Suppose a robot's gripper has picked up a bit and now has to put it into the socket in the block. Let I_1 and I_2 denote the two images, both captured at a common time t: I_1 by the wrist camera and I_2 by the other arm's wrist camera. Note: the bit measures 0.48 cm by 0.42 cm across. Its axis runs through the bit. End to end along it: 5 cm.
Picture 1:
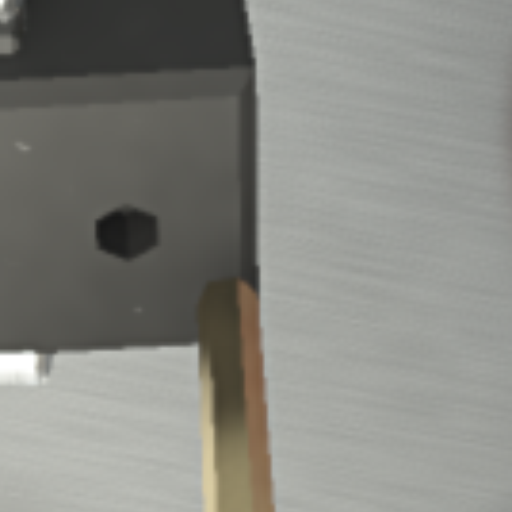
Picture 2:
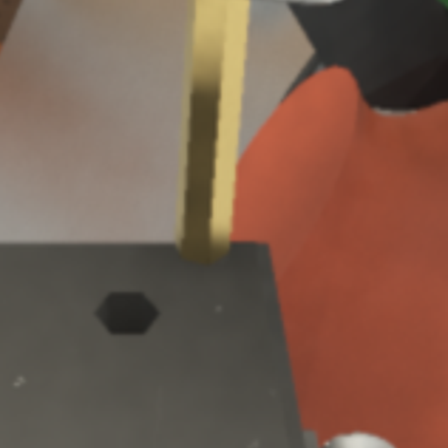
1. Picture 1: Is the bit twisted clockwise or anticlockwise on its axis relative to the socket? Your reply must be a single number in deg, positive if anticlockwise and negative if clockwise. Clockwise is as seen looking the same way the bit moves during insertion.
-20.0
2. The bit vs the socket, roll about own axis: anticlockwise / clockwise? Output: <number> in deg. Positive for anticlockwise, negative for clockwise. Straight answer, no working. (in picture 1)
-20.0
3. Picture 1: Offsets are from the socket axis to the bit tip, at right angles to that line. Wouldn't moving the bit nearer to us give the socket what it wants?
Yes
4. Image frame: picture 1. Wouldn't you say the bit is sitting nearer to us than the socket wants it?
No
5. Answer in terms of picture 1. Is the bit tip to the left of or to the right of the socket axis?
Right
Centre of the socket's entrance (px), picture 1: (127, 232)
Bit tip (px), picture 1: (227, 297)
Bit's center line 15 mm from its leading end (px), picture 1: (235, 442)
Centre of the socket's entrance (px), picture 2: (127, 313)
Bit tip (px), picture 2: (201, 248)
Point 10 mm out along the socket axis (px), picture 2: (127, 216)
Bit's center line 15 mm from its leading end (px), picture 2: (210, 109)
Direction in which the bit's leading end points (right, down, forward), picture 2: [0.01, 0.87, 0.50]
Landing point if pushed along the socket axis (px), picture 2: (201, 250)
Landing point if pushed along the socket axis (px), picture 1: (227, 295)
